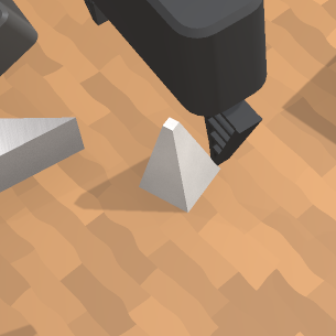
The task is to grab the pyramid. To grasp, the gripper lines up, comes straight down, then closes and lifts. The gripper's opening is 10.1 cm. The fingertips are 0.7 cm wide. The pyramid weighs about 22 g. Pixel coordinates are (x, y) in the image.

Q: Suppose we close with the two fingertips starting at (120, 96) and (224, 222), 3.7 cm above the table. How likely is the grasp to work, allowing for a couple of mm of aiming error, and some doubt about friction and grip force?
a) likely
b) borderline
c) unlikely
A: b
